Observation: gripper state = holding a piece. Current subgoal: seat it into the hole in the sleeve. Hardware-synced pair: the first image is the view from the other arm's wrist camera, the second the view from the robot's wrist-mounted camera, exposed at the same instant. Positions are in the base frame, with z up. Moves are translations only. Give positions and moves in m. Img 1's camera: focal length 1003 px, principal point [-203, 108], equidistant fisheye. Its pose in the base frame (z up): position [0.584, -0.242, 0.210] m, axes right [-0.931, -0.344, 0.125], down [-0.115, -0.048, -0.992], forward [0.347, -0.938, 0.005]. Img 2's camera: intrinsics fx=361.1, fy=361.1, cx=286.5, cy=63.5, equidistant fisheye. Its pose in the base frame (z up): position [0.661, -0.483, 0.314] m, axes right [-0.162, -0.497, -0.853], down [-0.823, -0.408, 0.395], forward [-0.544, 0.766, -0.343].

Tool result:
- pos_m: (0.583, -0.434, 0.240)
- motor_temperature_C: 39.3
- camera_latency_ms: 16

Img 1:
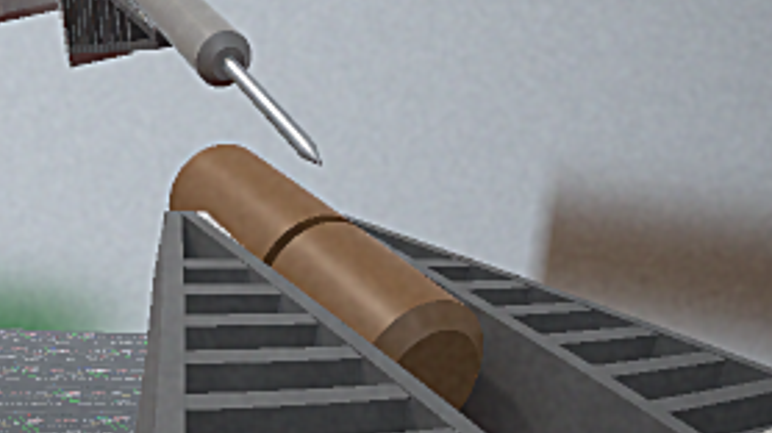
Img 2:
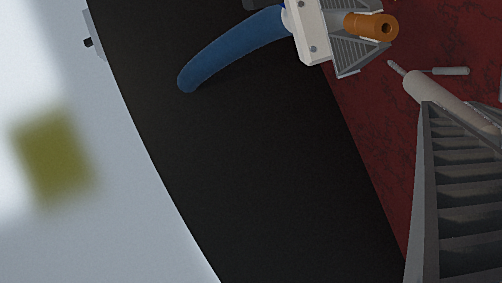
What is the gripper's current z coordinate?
0.240
